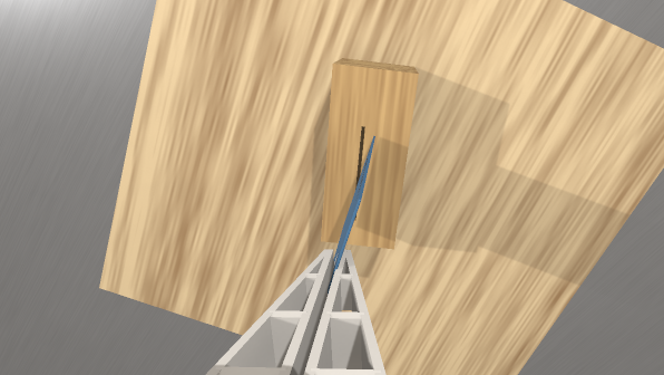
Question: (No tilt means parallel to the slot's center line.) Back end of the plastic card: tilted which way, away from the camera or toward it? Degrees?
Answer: Toward the camera, 3°
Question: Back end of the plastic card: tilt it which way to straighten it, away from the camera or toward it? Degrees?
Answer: Away from the camera, 3°
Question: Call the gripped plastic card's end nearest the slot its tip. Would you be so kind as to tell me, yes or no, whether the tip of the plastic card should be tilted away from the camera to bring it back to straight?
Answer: No
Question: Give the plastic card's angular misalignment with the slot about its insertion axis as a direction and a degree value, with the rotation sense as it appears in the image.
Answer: clockwise 12 deg
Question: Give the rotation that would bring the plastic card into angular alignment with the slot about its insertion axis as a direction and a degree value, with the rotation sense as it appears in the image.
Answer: anticlockwise 12 deg
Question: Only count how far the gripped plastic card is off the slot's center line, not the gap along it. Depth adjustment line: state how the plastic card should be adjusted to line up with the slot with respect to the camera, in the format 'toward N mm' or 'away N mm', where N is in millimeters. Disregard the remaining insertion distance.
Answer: toward 2.6 mm
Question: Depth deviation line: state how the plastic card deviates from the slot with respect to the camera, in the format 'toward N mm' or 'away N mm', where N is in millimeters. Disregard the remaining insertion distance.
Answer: away 2.6 mm
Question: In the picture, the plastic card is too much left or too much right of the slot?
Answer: Too much right
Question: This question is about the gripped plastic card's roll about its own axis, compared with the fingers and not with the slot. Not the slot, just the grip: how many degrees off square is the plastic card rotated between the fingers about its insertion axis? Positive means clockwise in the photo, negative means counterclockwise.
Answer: 18°
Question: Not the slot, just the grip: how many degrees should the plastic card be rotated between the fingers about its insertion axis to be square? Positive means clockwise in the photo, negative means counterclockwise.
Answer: -18°
